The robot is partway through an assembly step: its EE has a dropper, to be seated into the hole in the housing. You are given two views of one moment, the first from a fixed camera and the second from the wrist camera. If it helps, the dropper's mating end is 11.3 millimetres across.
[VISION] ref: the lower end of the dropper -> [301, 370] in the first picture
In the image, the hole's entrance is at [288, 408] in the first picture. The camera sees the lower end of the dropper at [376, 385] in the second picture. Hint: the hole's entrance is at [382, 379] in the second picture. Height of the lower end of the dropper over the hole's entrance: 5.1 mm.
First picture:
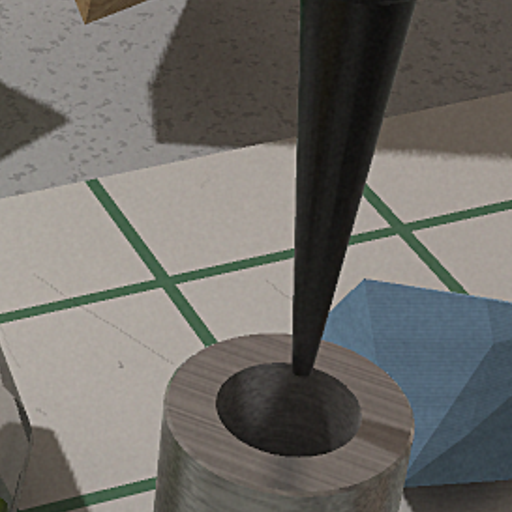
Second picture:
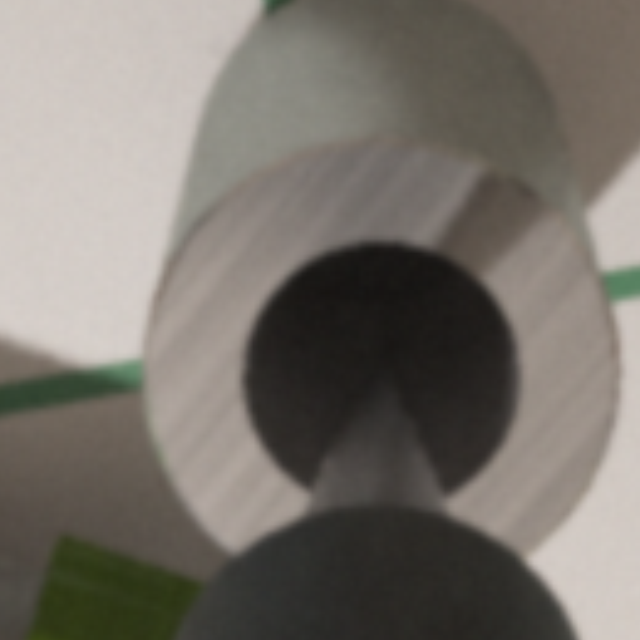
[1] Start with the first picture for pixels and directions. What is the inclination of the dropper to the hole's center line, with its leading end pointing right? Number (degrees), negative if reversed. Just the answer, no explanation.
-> 0.0

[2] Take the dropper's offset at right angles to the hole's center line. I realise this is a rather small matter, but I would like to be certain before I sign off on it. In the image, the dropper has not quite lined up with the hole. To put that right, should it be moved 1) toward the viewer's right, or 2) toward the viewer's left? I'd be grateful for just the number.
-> 2

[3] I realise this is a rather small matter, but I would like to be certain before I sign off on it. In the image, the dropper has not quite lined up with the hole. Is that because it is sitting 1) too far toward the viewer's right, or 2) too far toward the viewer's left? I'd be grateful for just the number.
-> 1

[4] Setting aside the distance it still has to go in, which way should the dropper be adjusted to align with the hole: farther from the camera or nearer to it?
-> Nearer
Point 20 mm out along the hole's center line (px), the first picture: [309, 263]
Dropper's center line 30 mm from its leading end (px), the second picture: [377, 554]
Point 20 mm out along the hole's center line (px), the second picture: [382, 481]
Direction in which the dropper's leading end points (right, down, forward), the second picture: [-0.02, -0.38, 0.92]
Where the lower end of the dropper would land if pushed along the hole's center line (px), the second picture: [376, 361]
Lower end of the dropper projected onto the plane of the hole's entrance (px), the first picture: [296, 405]
